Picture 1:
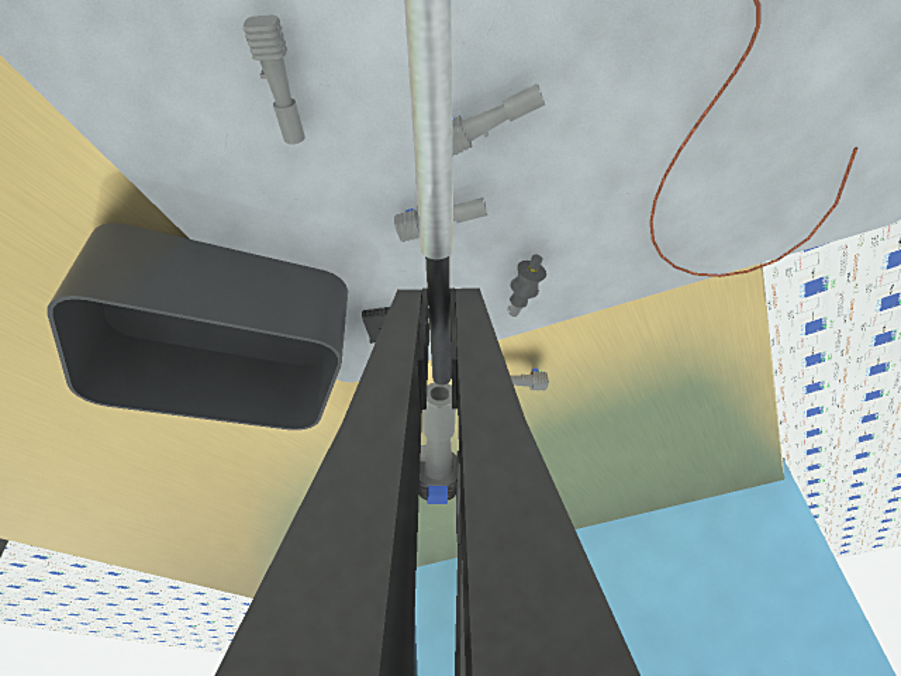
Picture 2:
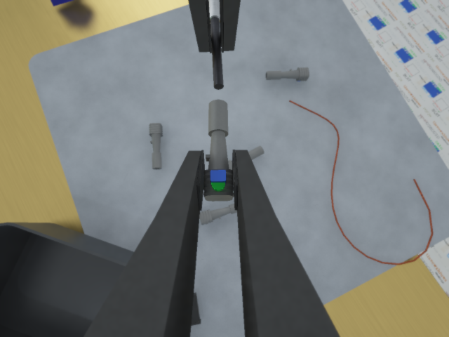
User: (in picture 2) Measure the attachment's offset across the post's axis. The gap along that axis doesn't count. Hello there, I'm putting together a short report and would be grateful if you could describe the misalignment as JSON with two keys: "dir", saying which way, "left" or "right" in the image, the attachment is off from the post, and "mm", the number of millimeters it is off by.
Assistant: {"dir": "left", "mm": 1.0}
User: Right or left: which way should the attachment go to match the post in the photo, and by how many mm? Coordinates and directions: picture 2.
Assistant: Right, 1.0 mm
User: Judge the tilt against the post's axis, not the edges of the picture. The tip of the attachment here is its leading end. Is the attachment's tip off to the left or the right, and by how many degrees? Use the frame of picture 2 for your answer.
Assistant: The right, 2°
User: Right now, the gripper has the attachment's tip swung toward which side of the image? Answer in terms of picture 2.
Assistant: Right
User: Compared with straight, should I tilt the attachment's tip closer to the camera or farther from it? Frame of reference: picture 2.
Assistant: Closer to the camera.
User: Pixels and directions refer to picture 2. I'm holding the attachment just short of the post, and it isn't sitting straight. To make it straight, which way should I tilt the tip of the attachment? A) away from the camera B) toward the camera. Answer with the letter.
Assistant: B
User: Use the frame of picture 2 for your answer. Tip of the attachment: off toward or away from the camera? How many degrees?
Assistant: Away, 4°
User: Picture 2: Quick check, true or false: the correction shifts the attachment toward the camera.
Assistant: True
